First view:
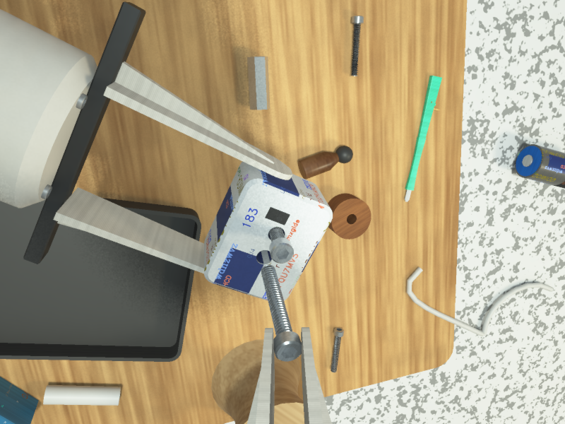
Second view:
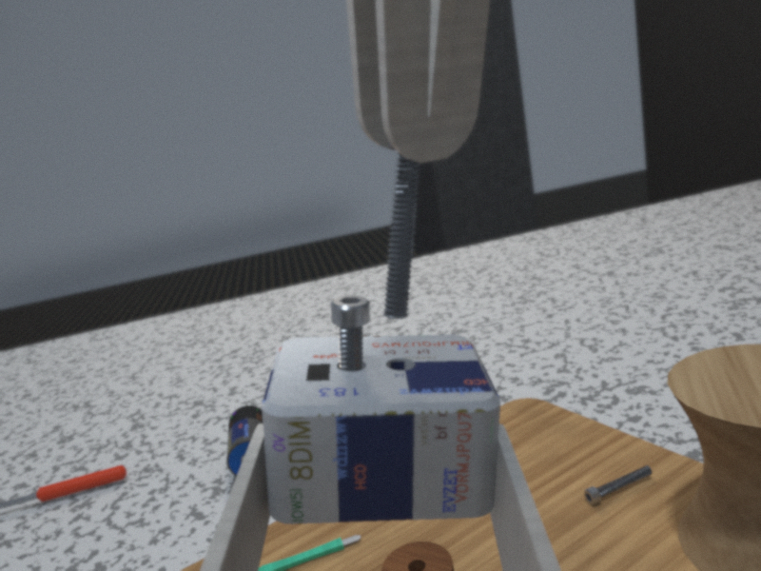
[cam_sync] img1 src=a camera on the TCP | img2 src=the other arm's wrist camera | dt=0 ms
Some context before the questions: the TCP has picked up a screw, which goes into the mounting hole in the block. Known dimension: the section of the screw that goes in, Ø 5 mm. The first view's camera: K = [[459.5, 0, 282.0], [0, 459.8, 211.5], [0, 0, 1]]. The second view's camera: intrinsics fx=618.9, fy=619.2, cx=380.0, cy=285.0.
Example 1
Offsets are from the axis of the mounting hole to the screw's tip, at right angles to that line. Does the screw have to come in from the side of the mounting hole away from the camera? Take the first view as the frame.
No
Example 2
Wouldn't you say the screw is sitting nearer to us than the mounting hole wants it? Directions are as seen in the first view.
Yes
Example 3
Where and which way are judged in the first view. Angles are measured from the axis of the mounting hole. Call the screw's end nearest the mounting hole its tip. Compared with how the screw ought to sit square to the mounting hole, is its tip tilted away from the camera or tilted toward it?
Toward it
